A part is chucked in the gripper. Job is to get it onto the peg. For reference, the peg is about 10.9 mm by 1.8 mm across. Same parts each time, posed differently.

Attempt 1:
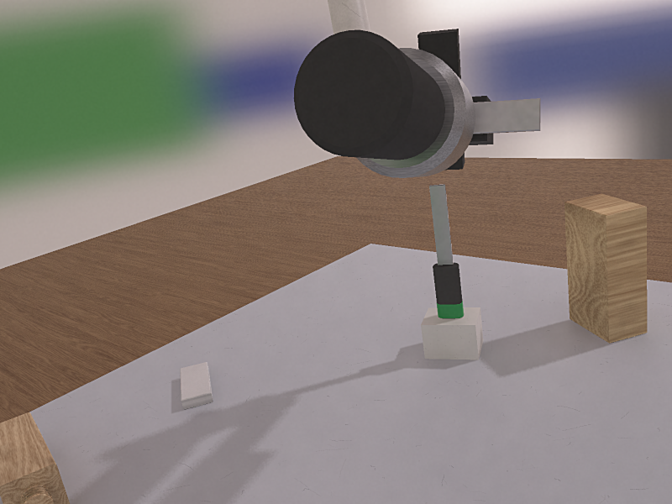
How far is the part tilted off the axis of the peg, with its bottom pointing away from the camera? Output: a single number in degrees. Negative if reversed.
+8.8
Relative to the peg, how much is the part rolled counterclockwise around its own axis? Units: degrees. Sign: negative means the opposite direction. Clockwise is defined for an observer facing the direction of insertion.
+1.3
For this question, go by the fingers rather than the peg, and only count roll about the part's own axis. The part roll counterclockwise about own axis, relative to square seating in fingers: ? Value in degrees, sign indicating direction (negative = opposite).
0.0
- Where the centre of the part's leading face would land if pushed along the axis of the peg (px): (448, 184)
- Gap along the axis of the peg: 12.2 mm

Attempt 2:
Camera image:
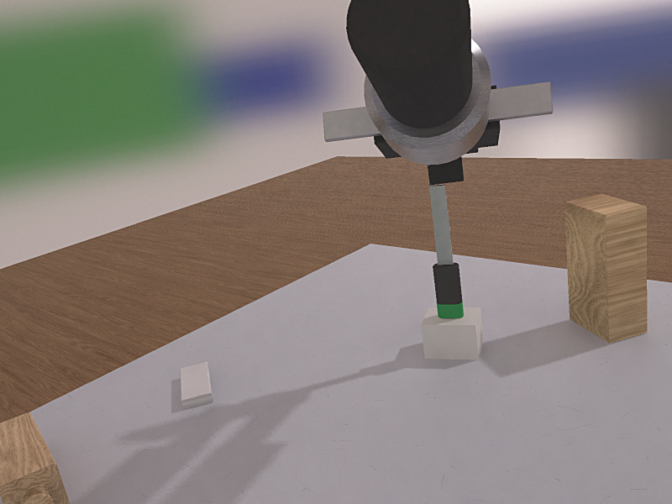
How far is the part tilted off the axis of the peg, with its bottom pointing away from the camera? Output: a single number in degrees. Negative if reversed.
-0.2
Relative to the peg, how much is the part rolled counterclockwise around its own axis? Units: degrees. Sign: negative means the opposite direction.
+8.4
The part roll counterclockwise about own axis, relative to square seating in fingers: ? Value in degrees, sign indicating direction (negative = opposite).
0.0
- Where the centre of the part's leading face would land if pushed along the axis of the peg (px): (447, 184)
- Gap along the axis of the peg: 2.4 mm

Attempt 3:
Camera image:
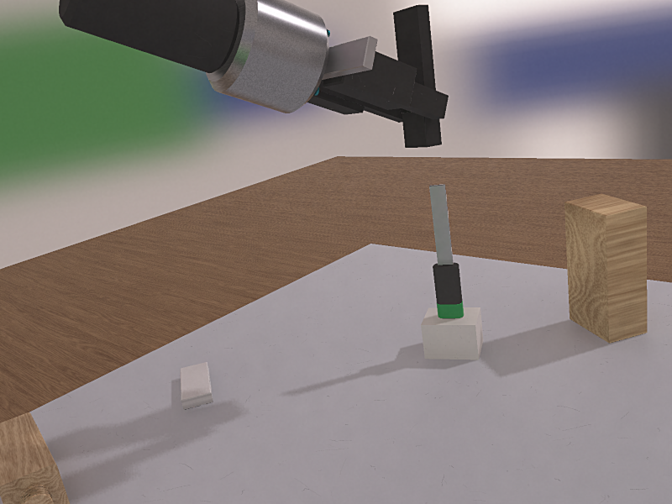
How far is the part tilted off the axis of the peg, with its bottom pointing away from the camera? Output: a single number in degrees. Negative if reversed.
-5.9
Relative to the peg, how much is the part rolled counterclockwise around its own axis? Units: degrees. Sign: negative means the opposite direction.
-37.0
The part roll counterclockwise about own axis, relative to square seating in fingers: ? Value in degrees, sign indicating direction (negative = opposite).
0.0
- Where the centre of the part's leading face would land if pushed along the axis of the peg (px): (427, 187)
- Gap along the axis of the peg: 28.1 mm

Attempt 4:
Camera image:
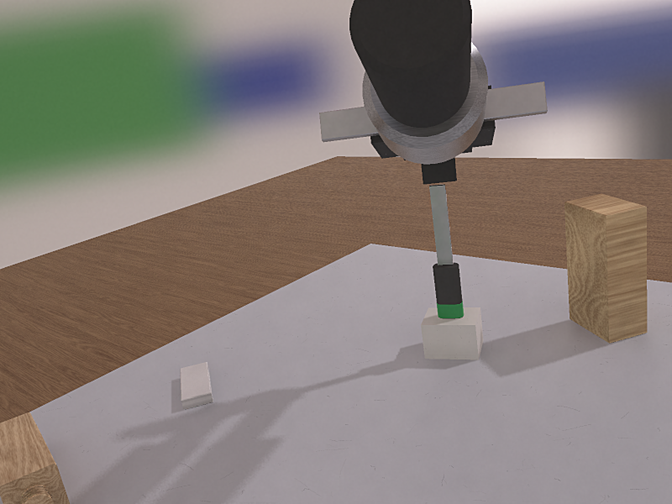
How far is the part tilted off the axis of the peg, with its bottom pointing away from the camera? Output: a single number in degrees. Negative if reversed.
-0.1
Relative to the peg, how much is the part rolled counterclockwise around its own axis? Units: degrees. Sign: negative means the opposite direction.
+9.7
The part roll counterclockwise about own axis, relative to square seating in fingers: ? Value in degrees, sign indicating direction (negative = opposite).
0.0
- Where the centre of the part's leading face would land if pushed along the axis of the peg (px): (440, 183)
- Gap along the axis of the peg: 2.3 mm

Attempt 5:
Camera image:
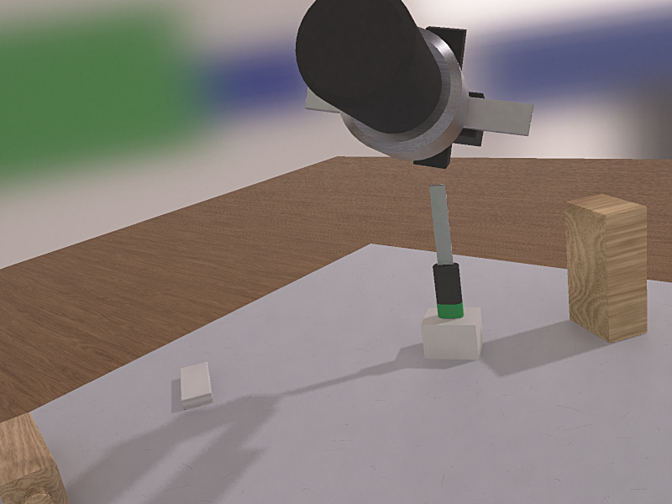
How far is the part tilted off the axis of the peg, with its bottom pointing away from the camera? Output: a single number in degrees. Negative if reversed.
+6.9
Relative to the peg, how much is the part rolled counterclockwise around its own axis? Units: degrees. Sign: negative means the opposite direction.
-2.8
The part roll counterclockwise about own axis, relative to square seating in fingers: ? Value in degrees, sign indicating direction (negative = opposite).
-2.8
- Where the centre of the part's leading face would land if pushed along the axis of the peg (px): (433, 185)
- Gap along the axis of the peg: 14.8 mm

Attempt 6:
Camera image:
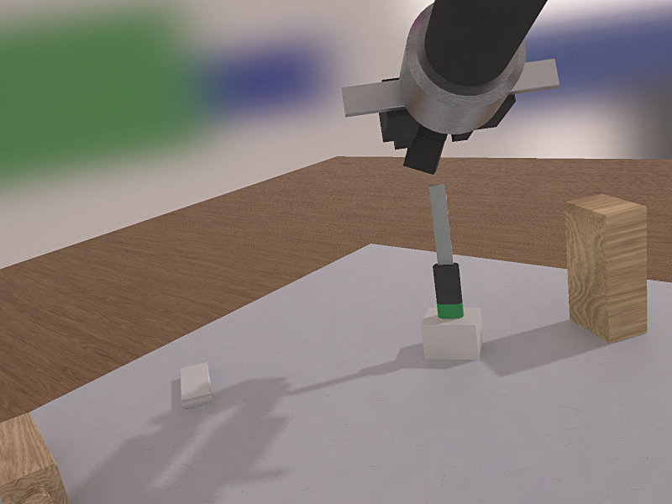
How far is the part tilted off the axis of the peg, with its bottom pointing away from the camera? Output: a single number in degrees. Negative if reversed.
+4.5
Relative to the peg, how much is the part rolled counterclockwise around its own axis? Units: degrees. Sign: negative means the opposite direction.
+0.8
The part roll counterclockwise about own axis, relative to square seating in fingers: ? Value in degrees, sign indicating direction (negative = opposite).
-21.3
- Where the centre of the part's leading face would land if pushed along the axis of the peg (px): (421, 180)
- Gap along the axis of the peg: 8.7 mm
